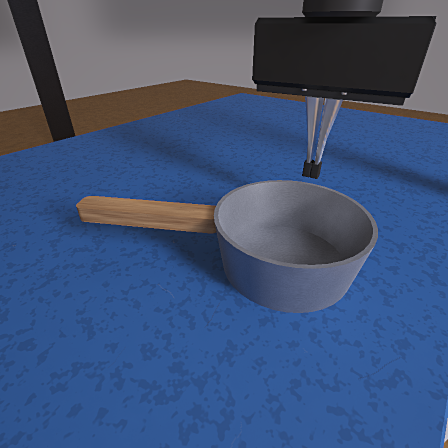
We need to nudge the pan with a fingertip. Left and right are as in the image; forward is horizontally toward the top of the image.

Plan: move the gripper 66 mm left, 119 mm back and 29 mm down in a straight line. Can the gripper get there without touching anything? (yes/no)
no
